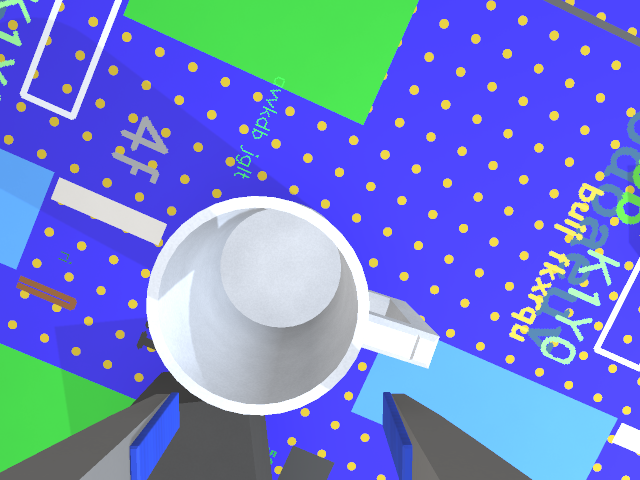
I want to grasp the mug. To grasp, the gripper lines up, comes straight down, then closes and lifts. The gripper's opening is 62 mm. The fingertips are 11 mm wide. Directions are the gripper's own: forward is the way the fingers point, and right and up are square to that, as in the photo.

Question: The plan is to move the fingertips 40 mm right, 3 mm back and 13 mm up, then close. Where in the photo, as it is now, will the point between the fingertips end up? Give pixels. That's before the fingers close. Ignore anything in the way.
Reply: (415, 372)

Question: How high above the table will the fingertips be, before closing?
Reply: 92 mm

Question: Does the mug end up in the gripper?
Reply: No.
